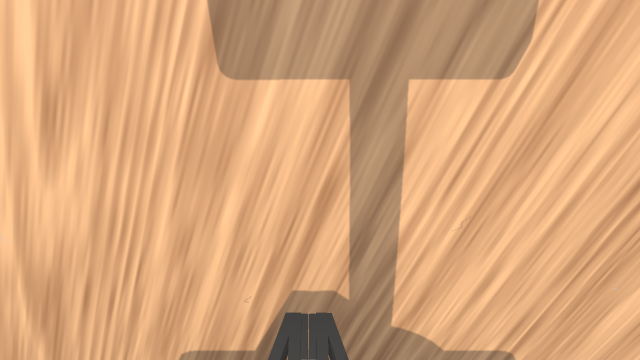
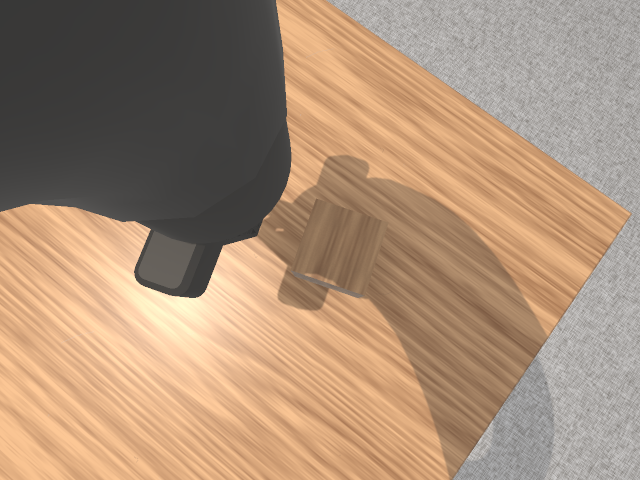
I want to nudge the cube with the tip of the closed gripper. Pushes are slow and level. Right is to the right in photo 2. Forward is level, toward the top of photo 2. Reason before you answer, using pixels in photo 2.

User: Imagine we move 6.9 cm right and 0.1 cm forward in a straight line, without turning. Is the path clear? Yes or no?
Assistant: Path of the gripper's tip: (255, 226) to (346, 225)
Height above the table: 1.3 cm to 1.3 cm
After 3.9 cm, a finger hits the cube at (307, 224).
Answer: No
